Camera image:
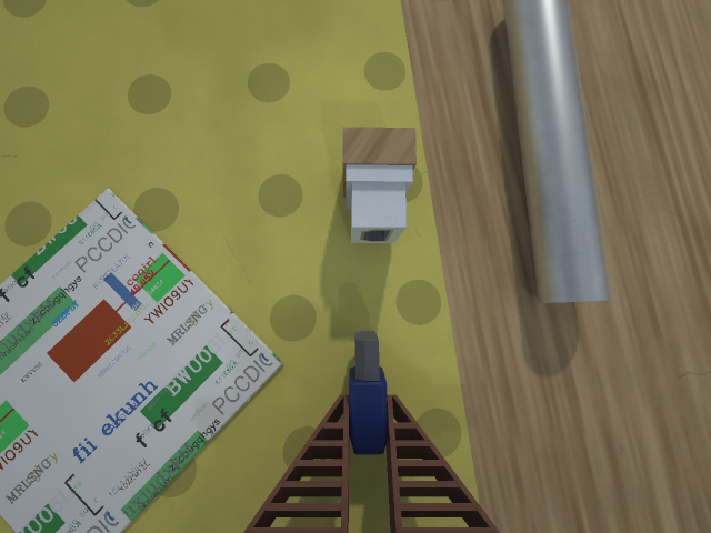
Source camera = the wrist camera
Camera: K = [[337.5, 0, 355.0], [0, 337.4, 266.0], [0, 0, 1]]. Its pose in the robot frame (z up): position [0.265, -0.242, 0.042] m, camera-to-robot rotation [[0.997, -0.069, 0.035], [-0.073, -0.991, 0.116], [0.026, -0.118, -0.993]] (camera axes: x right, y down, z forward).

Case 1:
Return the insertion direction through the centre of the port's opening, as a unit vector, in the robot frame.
[0.07, 1.00, 0.00]
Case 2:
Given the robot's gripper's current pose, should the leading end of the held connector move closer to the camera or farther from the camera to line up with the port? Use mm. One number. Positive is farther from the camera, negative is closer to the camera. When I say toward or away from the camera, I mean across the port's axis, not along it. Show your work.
Tip at (365, 335), port at (375, 235)
Gap along the axis ≈ 35.4 mm
Pushed straight in, it lands at (365, 236)
Its miss has a component of 0.4 px farther from the camera
Scale that way ≈ 0.57 px/mm
Offset = 0.4 / 0.57 = 0.7 mm
Answer: -0.7
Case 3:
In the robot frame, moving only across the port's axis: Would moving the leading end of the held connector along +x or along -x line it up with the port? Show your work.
Move right ≈ 3.6 mm, along [0.99, -0.07, 0.07]
Move farther from the camera ≈ -0.8 mm, along [0.07, -0.01, -1.00]
x: 3.6 × 0.99 + -0.8 × 0.07 = 3.5 mm
Answer: +x
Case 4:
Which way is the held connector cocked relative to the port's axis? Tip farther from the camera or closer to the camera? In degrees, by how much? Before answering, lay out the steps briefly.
If it were straight, the held connector would be seen about 95° from end-on
It's seen about 100° from end-on
Its back end leans 100 - 95 = 5° farther from the camera, so its tip points closer to the camera
Answer: closer, 5°
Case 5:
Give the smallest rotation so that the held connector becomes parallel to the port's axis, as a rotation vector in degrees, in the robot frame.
[-6, 0, -1]
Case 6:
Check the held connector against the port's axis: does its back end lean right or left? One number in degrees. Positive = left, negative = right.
-1
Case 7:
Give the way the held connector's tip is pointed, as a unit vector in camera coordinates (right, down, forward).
[-0.02, -1.00, 0.02]
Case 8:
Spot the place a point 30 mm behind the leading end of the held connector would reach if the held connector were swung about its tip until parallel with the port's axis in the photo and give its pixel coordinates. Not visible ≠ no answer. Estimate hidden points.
(366, 424)
